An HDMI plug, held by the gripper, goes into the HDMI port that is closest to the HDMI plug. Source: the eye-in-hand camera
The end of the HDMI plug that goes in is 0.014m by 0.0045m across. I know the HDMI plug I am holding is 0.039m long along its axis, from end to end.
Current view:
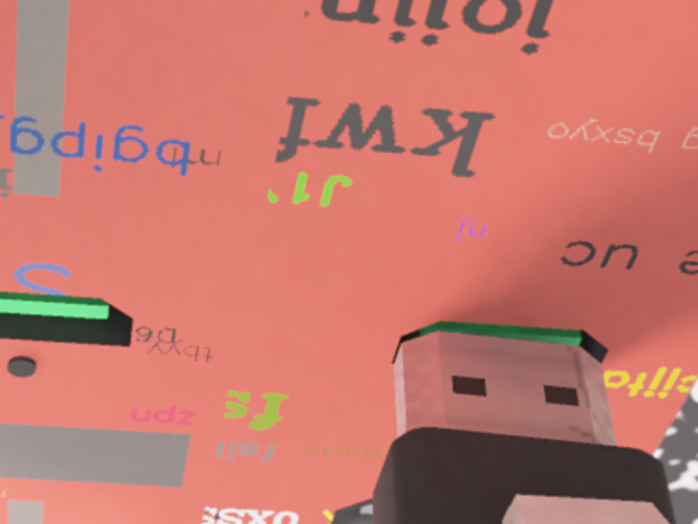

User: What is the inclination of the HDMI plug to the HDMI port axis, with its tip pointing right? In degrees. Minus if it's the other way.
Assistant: +3
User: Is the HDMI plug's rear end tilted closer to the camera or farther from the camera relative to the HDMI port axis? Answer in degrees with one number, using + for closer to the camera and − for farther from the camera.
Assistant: -1
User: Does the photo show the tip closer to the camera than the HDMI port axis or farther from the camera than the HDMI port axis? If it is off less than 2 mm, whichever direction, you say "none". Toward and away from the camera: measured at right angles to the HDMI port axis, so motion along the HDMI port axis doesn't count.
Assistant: none
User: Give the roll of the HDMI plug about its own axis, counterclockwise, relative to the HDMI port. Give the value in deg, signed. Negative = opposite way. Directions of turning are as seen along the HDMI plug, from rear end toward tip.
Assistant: 0
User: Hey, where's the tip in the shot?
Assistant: x=500, y=354
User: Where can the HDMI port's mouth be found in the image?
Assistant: x=503, y=348
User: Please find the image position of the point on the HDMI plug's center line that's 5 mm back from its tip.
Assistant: x=507, y=419
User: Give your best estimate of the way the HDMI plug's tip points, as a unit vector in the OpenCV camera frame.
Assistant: [0.04, -0.67, 0.74]
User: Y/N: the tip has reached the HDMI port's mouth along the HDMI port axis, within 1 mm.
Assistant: yes
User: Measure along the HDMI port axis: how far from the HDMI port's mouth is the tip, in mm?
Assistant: 0.5 mm
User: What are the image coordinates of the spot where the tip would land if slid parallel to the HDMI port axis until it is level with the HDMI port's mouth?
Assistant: x=498, y=348
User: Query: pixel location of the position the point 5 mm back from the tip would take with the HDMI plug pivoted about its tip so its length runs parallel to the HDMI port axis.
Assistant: x=511, y=418
